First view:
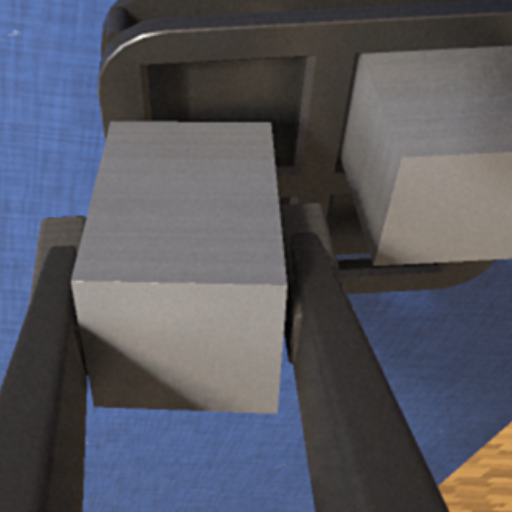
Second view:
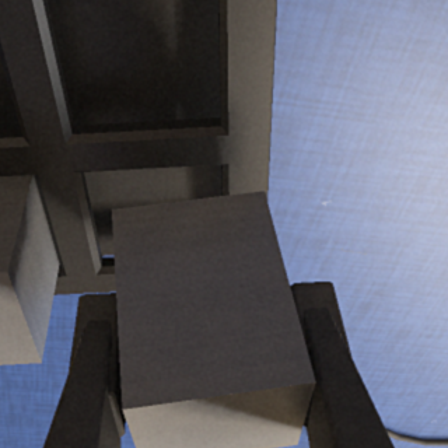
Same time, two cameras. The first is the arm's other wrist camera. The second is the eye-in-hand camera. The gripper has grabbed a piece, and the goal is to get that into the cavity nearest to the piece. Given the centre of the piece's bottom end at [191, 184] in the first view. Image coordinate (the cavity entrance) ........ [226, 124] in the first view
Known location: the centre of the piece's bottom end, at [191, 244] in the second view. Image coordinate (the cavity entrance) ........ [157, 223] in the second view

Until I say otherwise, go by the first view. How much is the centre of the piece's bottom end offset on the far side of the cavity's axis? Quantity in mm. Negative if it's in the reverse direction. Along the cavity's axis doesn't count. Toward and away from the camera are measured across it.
4.8

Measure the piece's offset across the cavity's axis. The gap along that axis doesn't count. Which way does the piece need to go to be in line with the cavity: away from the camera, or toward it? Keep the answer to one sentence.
It needs to go toward the camera.

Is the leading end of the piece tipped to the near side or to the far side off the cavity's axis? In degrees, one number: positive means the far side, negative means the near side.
9

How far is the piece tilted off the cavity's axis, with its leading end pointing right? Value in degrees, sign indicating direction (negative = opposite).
5

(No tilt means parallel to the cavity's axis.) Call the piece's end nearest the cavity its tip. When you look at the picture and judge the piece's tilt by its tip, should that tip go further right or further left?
The tip should go further left.

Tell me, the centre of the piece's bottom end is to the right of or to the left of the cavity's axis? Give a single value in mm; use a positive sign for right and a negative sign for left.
-9.6
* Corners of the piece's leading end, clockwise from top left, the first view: [110, 122], [270, 122], [265, 240], [123, 237]
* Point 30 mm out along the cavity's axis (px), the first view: [240, 223]
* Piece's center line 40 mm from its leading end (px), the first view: [183, 326]
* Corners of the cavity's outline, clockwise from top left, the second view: [79, 176], [222, 168], [224, 264], [100, 271]
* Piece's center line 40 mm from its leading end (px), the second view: [216, 403]
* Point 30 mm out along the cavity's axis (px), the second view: [155, 314]
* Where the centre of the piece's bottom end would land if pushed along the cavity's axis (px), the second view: [190, 206]
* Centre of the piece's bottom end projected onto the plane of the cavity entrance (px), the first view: [188, 142]
